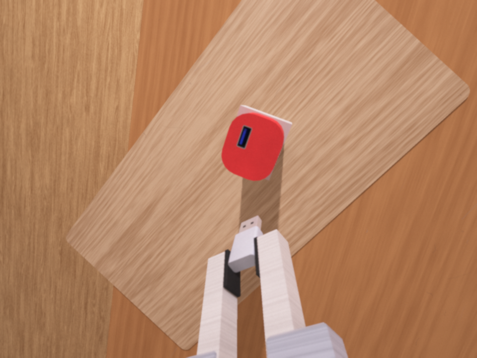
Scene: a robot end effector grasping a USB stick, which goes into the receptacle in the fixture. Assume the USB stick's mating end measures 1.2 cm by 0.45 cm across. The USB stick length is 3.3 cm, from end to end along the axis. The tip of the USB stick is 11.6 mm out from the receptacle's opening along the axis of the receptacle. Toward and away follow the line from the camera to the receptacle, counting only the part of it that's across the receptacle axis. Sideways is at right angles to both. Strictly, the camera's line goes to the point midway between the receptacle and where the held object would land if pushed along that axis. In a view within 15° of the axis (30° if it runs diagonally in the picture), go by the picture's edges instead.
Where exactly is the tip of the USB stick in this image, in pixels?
[251, 221]

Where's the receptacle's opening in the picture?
[244, 137]

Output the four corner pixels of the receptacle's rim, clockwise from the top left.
[243, 125], [251, 128], [244, 148], [237, 145]

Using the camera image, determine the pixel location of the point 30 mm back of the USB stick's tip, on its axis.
[244, 258]

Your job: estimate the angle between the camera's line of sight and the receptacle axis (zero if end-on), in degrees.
13°

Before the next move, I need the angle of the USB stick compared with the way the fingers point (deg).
15°

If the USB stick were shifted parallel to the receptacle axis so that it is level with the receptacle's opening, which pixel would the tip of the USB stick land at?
[254, 213]

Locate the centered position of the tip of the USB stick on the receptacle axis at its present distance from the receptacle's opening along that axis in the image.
[240, 139]

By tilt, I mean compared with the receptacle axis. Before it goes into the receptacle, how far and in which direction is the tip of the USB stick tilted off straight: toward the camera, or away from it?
6° toward the camera

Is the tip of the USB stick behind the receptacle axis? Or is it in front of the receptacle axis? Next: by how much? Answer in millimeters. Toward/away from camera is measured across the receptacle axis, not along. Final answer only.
behind, 39.8 mm

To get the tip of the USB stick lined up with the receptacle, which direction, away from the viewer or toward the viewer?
toward

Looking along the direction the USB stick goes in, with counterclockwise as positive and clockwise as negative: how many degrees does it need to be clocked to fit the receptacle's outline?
39°

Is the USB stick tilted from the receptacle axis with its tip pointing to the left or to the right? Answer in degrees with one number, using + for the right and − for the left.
-6

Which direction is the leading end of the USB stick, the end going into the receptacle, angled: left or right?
left
